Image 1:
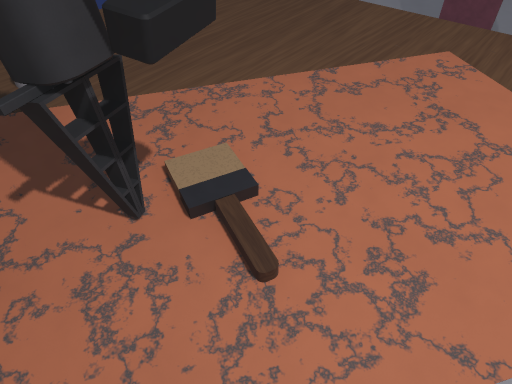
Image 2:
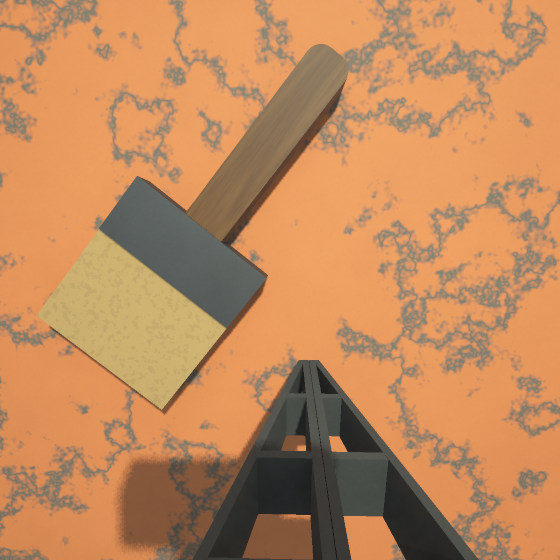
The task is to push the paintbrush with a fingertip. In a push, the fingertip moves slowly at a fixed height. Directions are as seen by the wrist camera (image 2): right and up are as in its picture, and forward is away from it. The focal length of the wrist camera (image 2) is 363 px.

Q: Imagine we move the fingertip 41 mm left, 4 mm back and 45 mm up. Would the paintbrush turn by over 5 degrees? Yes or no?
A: No
